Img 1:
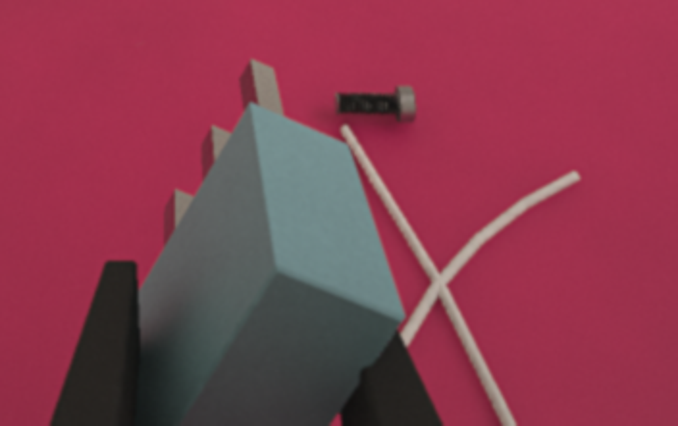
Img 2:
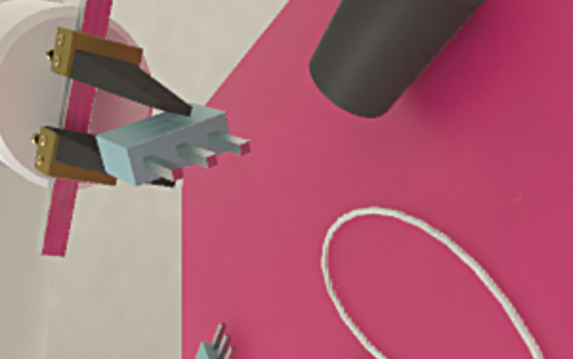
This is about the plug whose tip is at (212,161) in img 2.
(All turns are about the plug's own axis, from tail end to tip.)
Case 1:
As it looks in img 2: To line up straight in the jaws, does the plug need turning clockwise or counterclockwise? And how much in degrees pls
Clockwise, 28 degrees
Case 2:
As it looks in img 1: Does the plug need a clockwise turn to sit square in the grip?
No
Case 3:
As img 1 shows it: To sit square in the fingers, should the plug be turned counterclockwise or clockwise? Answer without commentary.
Counterclockwise
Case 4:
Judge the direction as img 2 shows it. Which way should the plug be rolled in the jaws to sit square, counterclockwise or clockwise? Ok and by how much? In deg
Clockwise, 28 degrees
